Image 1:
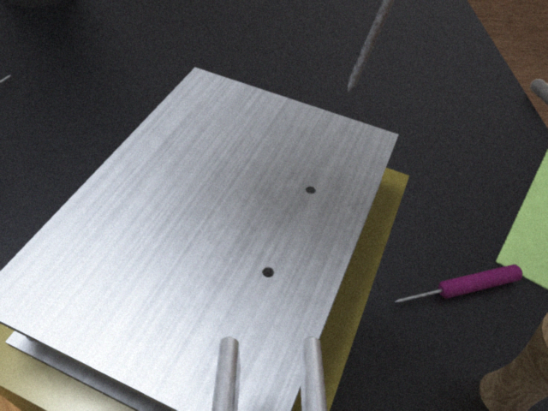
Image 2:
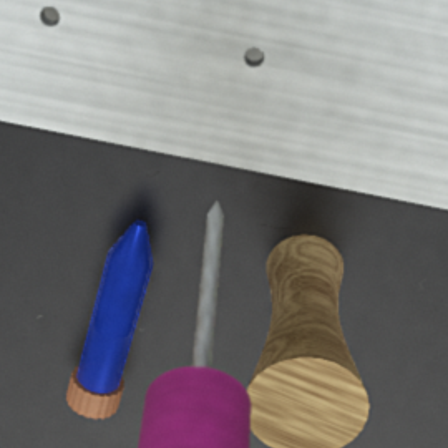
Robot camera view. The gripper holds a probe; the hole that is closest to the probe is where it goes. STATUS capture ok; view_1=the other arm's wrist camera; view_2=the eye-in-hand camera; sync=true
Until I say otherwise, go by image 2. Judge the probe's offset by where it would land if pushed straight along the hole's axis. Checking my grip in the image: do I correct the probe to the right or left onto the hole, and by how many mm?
Right, 2.7 mm

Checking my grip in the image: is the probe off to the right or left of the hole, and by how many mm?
Left, 2.7 mm

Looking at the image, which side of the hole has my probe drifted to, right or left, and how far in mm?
Left, 2.7 mm

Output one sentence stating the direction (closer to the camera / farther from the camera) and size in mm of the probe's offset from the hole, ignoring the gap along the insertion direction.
The probe is 4.4 mm farther from the camera.

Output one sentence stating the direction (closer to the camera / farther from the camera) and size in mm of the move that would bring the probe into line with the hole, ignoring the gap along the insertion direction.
Move it 4.4 mm closer to the camera.

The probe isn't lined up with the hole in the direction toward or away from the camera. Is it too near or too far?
Too far

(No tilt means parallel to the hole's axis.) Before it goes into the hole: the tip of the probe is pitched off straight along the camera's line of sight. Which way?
Toward the lens
